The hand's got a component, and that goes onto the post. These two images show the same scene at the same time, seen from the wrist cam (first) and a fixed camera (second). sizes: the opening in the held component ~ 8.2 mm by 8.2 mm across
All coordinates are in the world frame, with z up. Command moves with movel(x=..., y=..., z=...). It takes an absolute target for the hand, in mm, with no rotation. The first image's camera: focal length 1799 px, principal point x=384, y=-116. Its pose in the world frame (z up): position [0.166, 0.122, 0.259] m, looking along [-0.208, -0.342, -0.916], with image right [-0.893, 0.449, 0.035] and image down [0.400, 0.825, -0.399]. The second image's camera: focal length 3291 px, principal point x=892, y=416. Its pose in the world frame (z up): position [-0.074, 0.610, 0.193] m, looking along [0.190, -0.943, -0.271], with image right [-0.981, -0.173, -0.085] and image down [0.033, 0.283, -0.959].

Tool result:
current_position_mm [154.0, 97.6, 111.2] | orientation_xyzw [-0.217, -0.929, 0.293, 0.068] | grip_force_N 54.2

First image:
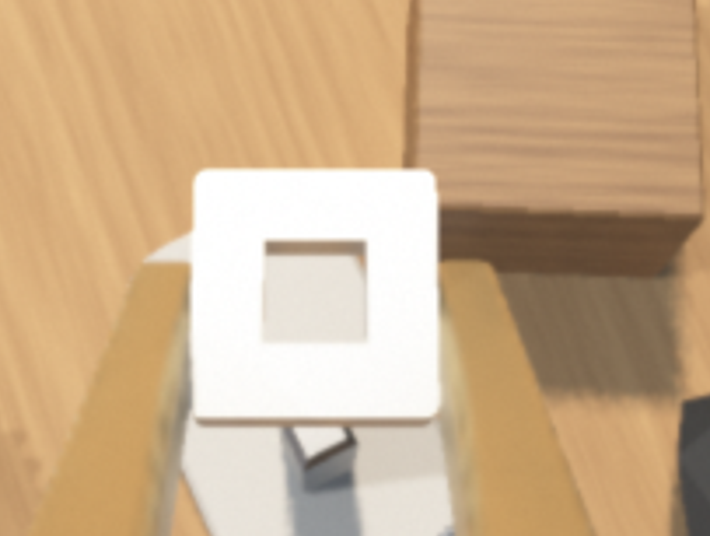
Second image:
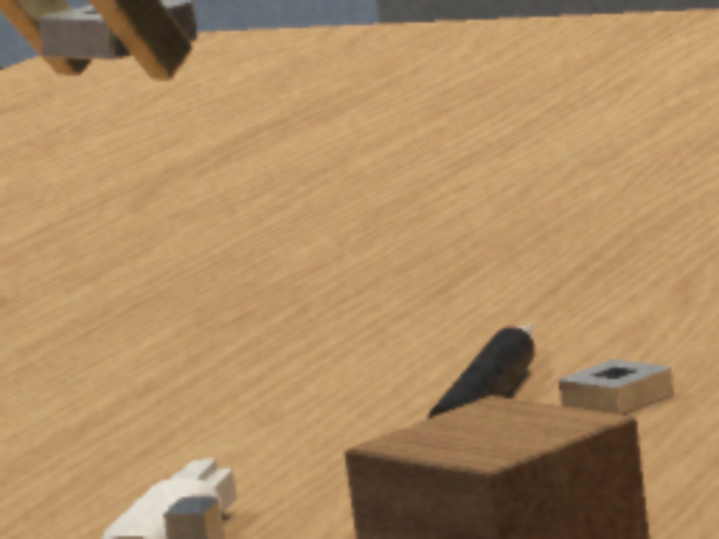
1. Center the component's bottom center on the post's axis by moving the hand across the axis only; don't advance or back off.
movel(x=153.7, y=97.7, z=111.2)
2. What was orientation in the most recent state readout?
[-0.217, -0.929, 0.293, 0.068]
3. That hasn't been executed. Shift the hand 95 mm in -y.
movel(x=154.0, y=2.6, z=111.2)
